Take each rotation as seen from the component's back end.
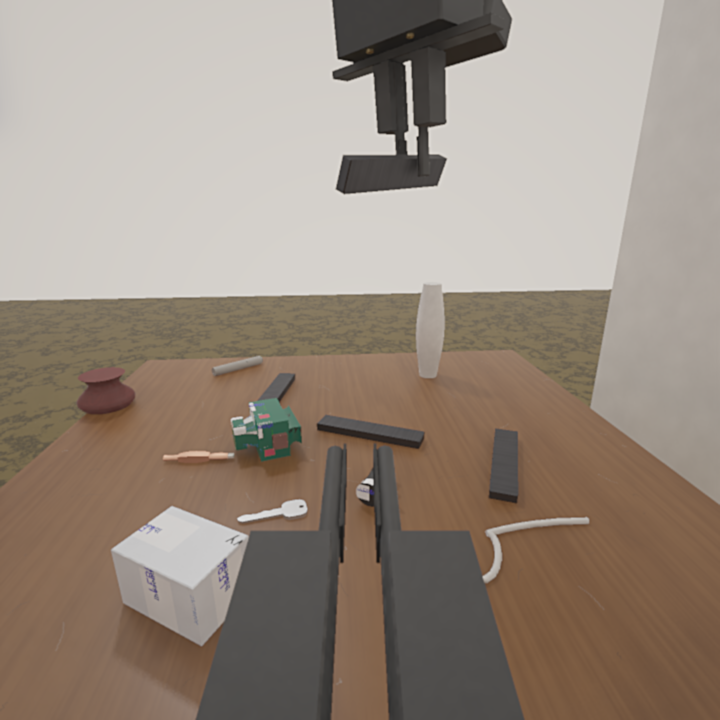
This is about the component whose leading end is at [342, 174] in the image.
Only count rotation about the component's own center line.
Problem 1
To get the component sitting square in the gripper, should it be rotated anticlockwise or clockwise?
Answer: Clockwise

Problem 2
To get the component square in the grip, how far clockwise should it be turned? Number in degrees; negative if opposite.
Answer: 26.6
